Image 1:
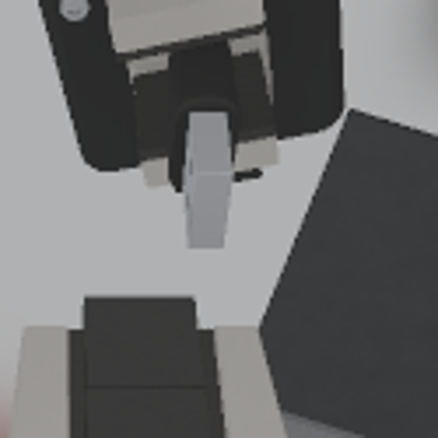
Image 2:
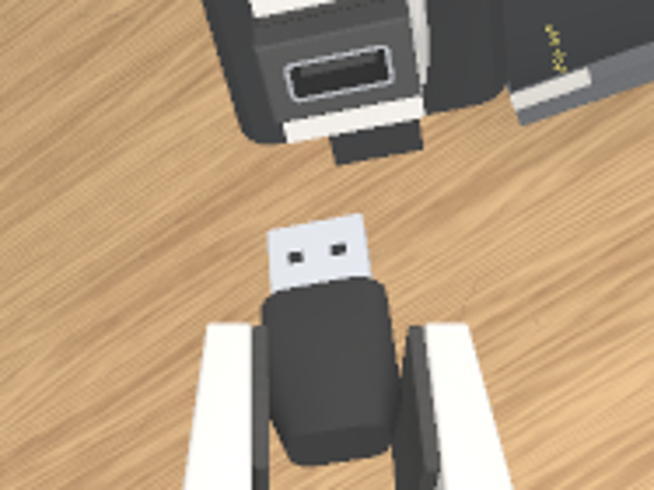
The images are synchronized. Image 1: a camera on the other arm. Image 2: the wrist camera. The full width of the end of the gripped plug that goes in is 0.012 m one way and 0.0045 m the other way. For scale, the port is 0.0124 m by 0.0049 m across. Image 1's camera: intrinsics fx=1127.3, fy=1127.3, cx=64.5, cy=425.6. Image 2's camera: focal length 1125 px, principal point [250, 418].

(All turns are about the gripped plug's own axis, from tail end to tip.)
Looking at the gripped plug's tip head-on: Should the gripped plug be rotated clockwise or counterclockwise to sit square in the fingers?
Counterclockwise

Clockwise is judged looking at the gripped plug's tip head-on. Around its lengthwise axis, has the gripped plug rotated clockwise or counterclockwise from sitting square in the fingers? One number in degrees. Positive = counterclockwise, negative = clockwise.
-13
